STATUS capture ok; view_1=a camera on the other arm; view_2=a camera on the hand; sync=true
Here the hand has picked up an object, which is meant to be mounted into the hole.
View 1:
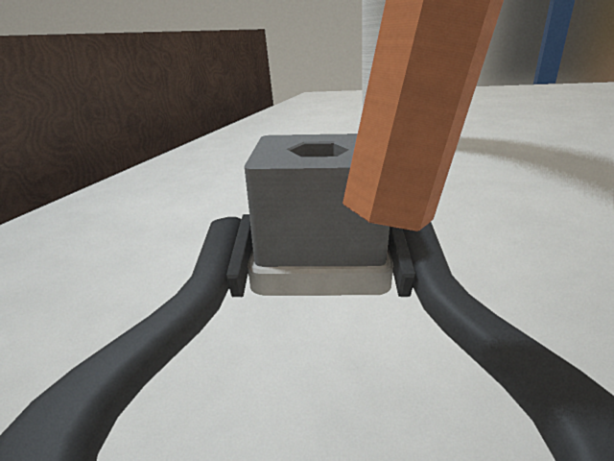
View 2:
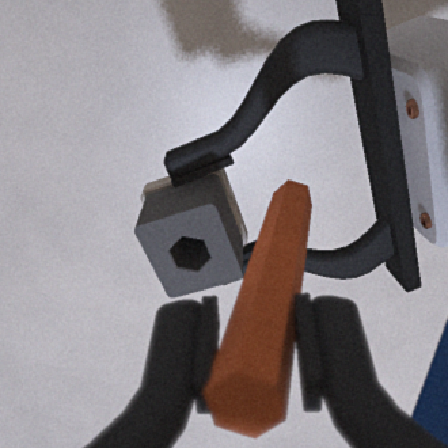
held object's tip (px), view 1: (387, 213)
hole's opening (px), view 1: (319, 148)
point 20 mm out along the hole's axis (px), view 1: (318, 35)
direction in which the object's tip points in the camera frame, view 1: [-0.16, 0.91, 0.39]
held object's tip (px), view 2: (292, 198)
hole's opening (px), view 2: (190, 254)
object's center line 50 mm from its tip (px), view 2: (273, 282)
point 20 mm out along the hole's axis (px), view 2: (183, 295)
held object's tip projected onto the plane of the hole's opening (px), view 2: (292, 197)
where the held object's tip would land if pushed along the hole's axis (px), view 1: (386, 221)
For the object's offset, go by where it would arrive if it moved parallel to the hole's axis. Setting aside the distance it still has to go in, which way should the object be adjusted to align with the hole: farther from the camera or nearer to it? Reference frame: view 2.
Farther
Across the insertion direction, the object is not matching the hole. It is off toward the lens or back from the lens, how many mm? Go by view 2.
Toward the lens, 18.6 mm.
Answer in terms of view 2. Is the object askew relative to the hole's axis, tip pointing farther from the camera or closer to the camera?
farther
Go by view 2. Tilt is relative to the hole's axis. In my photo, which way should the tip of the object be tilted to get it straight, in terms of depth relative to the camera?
Toward the camera
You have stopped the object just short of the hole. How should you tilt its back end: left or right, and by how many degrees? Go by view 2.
Right, 9°
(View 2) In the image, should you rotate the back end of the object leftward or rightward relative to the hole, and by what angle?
Rightward, 9°
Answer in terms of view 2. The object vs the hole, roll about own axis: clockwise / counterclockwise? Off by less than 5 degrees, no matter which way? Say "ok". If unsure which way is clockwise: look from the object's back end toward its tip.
ok
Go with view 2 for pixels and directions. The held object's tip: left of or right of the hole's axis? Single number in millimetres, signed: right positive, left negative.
28.3
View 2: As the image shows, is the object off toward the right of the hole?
Yes
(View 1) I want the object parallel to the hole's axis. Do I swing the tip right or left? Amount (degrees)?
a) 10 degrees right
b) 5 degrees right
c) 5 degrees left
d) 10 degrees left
a
